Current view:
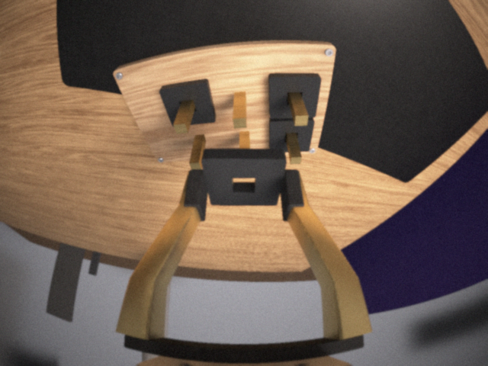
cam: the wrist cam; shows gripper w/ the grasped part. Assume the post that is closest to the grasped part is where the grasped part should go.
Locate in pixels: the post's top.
(239, 123)
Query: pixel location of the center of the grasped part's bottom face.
(244, 175)
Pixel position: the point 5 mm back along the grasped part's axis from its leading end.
(243, 182)
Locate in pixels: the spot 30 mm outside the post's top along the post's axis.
(239, 156)
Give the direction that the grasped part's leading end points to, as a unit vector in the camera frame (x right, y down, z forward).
[0.01, -0.79, 0.62]
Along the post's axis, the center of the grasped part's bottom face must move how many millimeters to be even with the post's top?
45.3 mm
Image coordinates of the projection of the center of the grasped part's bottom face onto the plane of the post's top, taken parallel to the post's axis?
(244, 121)
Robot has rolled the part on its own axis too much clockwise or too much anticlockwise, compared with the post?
clockwise
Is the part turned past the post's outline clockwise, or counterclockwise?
clockwise
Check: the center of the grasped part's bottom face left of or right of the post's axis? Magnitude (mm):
right, 2.8 mm
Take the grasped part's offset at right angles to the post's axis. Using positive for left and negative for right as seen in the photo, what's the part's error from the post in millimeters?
-2.8 mm
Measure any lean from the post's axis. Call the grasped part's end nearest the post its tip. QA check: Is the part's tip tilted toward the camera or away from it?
The tip is tilted 3° away from the camera.
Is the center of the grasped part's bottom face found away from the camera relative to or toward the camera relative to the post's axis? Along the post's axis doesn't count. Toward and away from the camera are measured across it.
toward
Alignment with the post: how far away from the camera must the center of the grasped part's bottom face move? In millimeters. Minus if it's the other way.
1.9
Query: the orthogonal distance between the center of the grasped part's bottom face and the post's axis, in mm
3.4 mm
